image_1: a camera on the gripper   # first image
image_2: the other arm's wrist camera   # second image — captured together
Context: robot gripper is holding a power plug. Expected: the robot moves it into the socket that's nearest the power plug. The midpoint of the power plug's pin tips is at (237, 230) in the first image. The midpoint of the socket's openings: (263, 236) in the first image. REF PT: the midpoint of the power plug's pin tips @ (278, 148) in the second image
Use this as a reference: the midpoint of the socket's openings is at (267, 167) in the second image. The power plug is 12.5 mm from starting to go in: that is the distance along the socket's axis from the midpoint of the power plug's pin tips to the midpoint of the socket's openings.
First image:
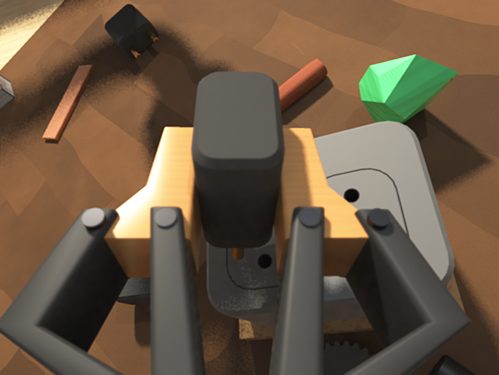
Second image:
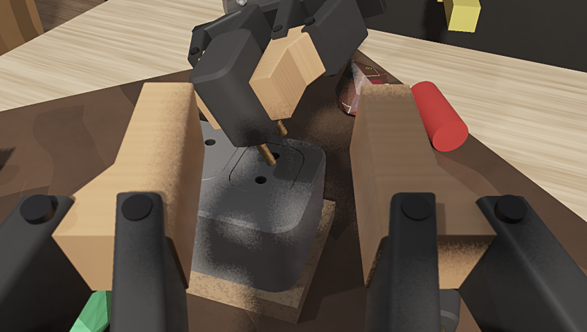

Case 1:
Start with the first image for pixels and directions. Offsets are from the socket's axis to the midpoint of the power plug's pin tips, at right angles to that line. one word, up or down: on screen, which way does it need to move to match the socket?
up
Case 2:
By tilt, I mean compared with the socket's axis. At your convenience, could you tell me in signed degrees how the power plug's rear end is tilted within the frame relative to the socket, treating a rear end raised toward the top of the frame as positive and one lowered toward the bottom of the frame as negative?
+11°
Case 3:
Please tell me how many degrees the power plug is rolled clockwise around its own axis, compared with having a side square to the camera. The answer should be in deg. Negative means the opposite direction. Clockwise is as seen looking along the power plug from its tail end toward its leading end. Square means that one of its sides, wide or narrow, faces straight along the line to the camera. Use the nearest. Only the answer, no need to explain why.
0
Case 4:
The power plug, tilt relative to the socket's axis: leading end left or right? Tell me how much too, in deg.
left, 23°
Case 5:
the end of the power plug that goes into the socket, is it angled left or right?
left
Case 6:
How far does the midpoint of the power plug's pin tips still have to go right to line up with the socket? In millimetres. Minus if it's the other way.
5.0
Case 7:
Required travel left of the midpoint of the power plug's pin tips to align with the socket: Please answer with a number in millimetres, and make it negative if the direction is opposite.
-5.0
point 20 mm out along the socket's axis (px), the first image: (242, 219)
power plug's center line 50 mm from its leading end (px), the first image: (238, 126)
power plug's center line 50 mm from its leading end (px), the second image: (224, 62)
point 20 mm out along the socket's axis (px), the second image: (267, 134)
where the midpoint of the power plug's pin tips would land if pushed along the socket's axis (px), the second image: (278, 168)
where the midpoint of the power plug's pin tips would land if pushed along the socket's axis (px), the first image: (250, 240)
